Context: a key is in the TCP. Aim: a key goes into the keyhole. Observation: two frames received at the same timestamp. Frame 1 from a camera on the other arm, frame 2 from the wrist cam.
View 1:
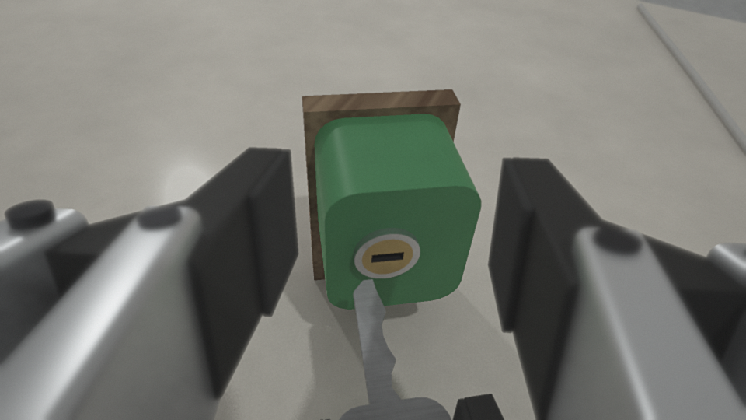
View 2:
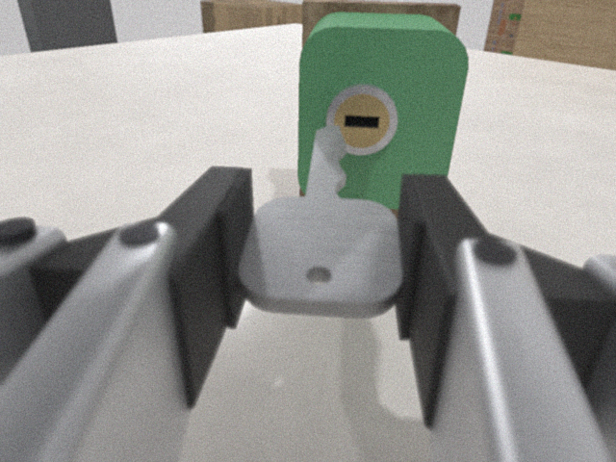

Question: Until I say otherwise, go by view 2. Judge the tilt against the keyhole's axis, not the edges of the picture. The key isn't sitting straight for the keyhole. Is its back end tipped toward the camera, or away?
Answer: Away
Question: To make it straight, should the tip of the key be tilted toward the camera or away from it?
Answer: The tip should be tilted 9° away from the camera.
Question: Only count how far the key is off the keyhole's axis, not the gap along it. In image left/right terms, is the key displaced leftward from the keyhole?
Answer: Yes
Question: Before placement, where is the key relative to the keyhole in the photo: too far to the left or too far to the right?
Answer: It's too far to the left.
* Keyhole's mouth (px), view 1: x=387, y=257
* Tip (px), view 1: x=367, y=282
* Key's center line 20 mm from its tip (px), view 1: x=380, y=357
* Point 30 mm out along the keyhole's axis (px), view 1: x=412, y=356
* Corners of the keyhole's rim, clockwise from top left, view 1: x=371, y=254, x=404, y=251, x=403, y=259, x=371, y=262
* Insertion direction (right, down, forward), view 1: [-0.16, -0.68, 0.71]
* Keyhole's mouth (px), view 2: x=361, y=121
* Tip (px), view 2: x=334, y=130
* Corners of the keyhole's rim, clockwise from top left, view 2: x=344, y=114, x=379, y=116, x=378, y=128, x=343, y=126
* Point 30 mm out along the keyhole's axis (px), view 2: x=363, y=167
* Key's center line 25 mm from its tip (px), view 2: x=328, y=188
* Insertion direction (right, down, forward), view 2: [0.09, -0.50, 0.86]
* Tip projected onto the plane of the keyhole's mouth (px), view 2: x=335, y=120
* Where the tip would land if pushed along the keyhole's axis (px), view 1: x=363, y=259
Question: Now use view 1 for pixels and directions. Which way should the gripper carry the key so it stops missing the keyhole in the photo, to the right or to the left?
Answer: It should carry it to the right.
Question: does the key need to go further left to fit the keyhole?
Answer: no
